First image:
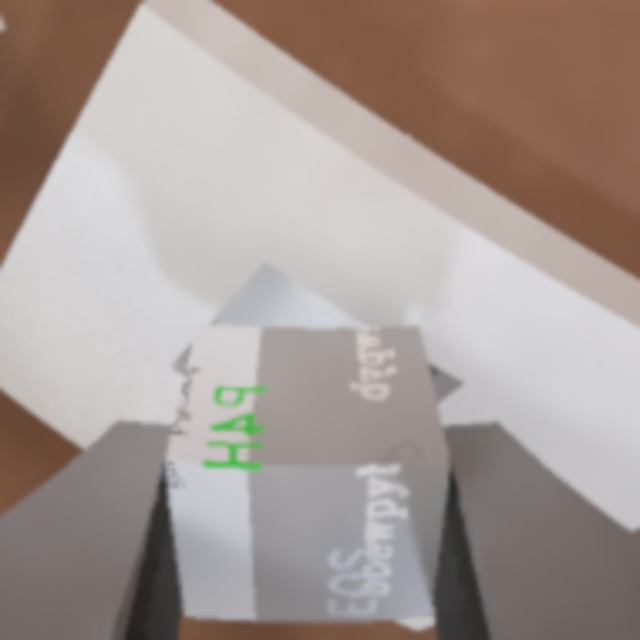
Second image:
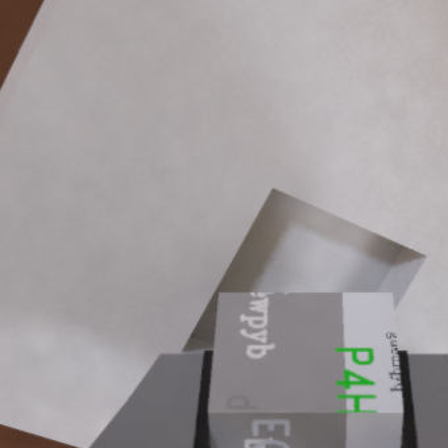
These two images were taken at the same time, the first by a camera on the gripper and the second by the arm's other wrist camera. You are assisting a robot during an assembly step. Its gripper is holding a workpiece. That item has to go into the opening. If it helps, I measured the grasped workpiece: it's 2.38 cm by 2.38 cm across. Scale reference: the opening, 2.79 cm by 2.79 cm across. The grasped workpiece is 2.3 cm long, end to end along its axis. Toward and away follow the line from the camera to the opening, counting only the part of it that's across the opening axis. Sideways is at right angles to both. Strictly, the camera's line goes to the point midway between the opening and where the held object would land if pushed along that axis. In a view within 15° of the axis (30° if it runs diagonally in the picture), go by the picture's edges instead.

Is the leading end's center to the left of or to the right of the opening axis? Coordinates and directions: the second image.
Left

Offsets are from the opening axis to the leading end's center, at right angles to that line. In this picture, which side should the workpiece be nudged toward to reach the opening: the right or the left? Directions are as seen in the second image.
It should be nudged toward the right.

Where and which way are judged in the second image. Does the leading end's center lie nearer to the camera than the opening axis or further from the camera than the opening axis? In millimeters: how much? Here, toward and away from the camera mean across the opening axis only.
Further, 2.4 mm

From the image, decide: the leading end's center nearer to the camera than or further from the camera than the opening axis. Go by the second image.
Further

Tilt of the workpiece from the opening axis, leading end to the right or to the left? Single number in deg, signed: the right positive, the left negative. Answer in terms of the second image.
21

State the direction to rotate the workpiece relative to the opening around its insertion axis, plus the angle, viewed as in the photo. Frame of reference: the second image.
clockwise, 32°

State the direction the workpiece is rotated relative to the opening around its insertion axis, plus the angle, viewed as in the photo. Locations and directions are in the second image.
counterclockwise, 32°

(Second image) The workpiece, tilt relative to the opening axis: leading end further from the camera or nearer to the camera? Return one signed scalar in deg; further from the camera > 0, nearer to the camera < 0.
-3

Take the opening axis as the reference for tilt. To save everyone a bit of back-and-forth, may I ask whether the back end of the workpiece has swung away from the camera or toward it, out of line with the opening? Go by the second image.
Away
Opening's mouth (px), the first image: (307, 379)
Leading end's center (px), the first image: (307, 409)
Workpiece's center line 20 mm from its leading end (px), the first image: (307, 531)
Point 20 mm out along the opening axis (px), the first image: (249, 501)
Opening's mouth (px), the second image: (306, 303)
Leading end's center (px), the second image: (305, 356)
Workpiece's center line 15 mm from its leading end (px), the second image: (305, 433)
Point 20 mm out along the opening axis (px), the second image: (351, 370)
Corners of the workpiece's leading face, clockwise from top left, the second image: (218, 292), (392, 292), (385, 415), (225, 415)
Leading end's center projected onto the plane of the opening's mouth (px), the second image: (289, 330)
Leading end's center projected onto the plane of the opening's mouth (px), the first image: (328, 362)

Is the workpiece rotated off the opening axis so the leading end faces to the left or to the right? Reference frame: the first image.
Left

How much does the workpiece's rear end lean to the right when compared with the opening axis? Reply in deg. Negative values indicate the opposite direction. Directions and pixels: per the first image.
14
